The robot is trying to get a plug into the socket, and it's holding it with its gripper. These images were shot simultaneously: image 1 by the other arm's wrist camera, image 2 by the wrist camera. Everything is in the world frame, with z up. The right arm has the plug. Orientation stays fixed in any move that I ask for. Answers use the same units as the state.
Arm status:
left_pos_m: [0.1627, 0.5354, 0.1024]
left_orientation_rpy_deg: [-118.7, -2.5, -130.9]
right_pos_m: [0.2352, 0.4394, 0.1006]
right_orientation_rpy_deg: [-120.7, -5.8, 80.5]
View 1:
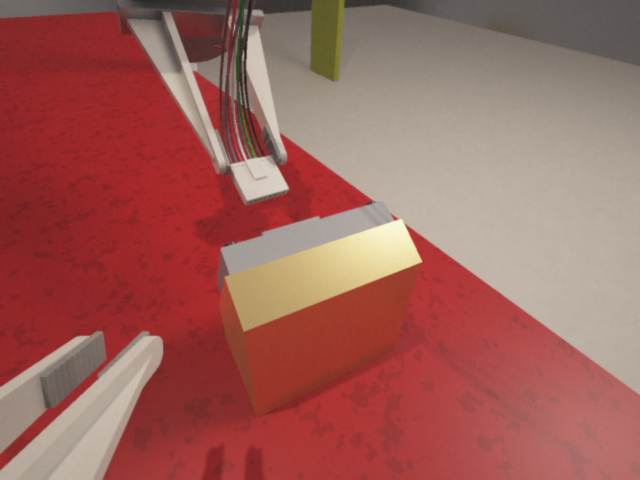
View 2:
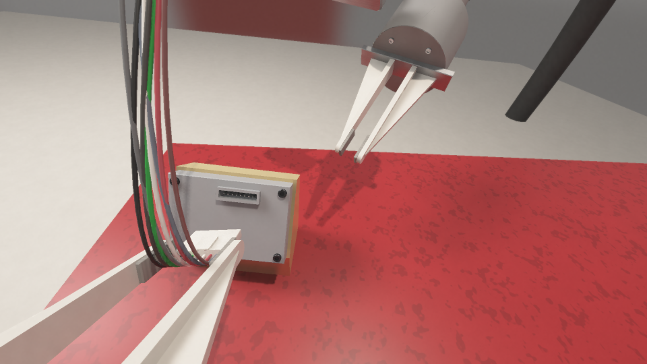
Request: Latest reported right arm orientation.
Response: [-120.7, -5.8, 80.5]
